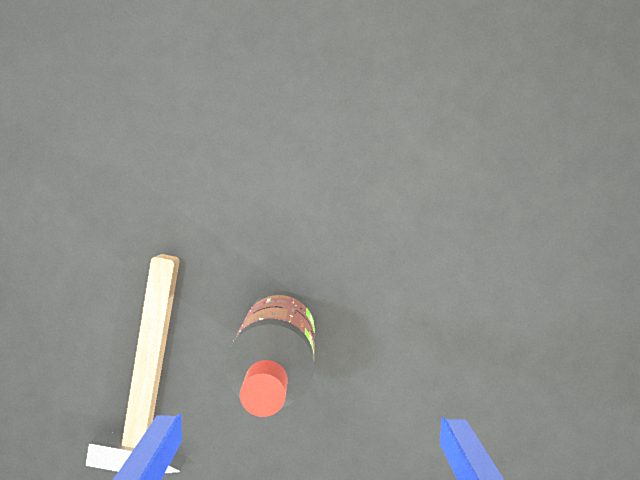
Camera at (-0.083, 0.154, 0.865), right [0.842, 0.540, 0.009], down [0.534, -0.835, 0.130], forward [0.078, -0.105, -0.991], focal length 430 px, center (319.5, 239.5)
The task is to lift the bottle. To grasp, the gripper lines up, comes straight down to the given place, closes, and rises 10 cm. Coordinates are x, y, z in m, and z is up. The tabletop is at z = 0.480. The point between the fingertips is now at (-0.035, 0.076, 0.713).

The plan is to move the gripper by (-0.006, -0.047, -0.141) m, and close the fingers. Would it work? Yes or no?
Yes
